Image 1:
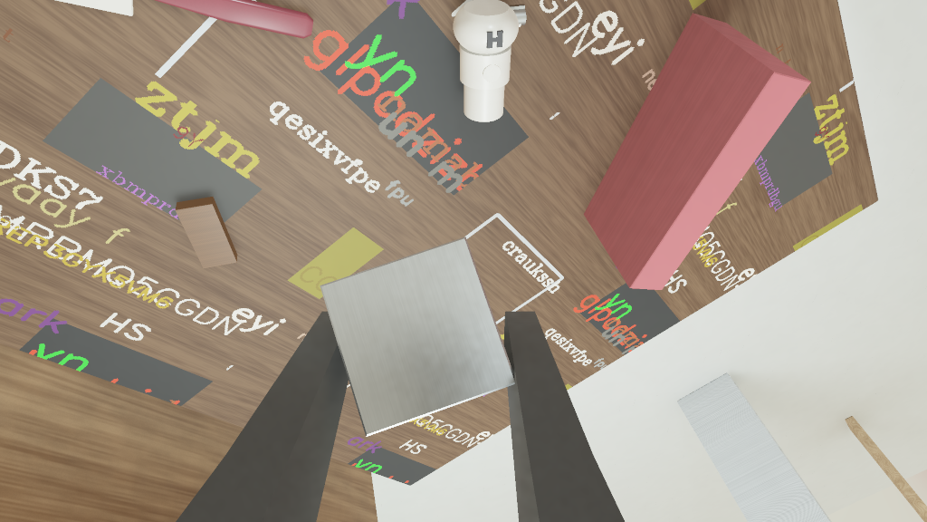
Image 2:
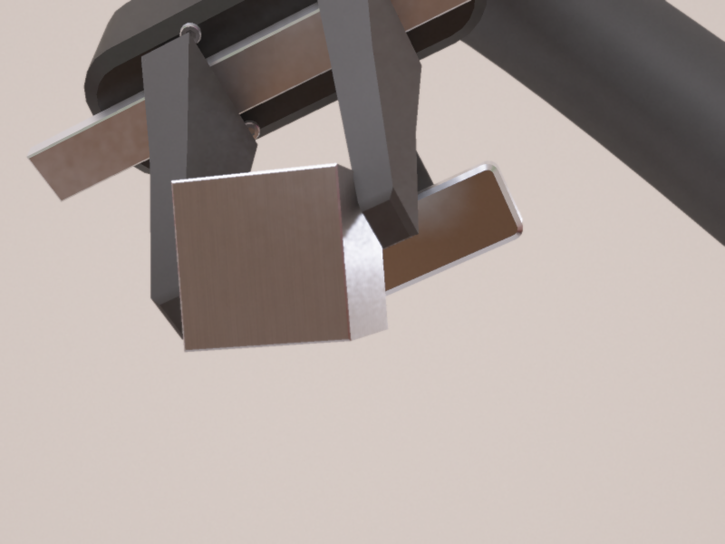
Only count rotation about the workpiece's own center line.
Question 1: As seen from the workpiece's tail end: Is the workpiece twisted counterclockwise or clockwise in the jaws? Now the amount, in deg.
counterclockwise, 19 degrees
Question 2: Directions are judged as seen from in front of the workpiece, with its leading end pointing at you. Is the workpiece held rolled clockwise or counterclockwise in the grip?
clockwise
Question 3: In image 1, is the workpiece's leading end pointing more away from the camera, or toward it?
away
